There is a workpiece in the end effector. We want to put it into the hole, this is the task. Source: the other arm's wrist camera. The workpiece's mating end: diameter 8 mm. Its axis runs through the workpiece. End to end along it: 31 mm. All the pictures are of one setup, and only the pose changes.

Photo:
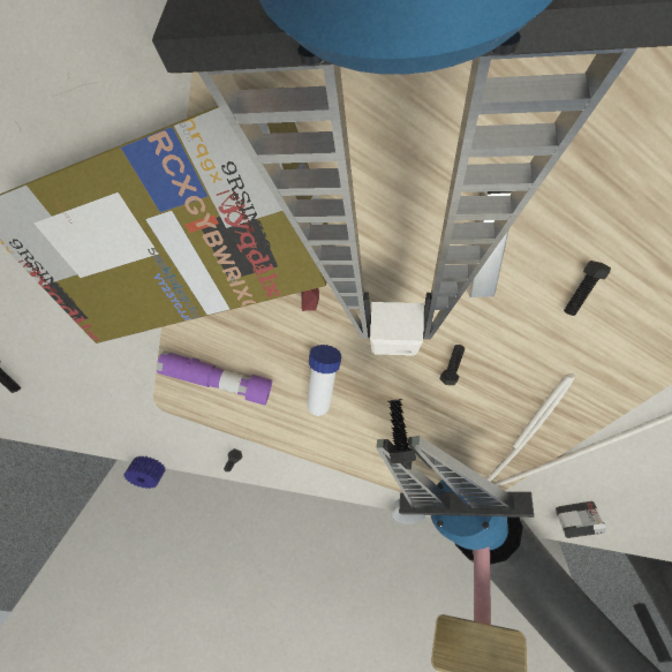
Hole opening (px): [403, 351]
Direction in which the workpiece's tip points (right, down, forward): [-0.13, -0.99, 0.02]

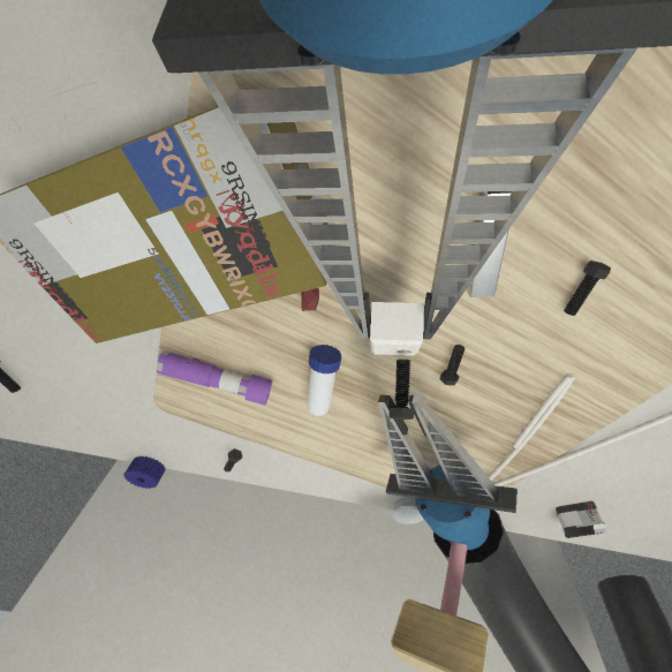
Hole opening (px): [403, 351]
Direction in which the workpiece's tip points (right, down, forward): [0.05, -1.00, 0.06]

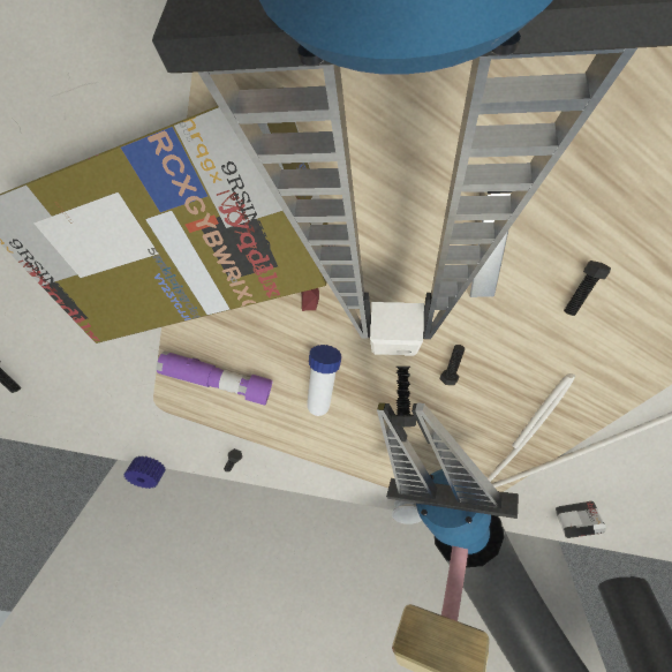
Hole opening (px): [403, 351]
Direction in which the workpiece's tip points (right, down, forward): [-0.01, -1.00, -0.07]
